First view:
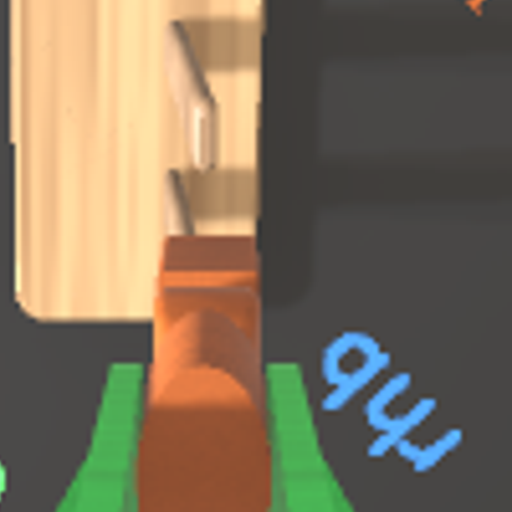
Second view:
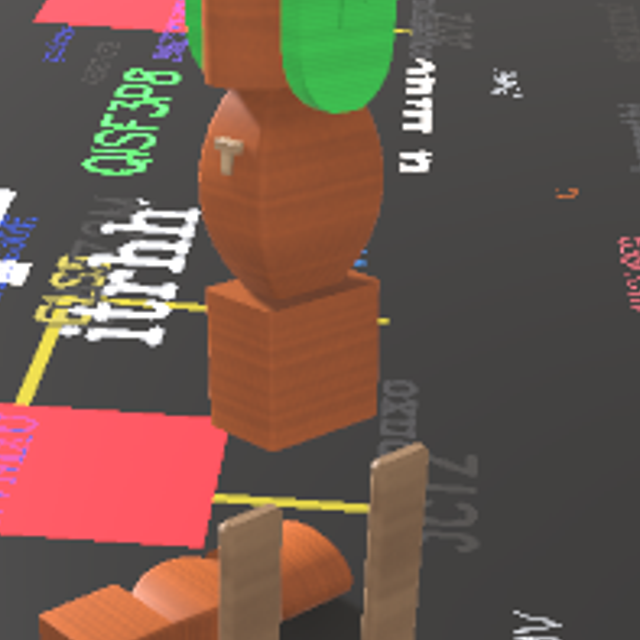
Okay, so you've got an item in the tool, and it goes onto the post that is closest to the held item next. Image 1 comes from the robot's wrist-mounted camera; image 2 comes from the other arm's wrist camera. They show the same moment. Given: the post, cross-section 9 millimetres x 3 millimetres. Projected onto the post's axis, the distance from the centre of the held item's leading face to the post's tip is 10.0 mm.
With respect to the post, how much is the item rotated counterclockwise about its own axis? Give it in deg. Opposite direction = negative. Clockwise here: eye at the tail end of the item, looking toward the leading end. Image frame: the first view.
+1
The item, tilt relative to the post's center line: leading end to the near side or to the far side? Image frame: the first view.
Far side
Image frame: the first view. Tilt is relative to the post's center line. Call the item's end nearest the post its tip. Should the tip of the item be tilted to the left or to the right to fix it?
The tip should be tilted to the left.
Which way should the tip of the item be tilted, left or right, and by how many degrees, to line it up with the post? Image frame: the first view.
Left, 5 degrees
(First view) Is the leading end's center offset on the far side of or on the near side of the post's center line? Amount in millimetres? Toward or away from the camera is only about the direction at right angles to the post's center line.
Near side, 6.6 mm
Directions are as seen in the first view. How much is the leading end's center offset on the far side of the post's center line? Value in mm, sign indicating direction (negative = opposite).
-6.6
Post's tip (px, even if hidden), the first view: [202, 329]
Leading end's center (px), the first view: [209, 304]
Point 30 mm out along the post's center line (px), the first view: [224, 421]
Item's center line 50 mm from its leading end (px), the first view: [204, 462]
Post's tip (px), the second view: [251, 514]
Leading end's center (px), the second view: [295, 421]
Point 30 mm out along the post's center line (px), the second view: [253, 268]
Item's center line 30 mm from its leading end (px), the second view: [292, 154]
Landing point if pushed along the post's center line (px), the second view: [293, 496]
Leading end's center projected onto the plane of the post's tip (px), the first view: [202, 278]
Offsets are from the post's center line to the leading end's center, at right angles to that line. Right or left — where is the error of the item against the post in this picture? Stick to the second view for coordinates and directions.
Right
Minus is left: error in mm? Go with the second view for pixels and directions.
5.0 mm
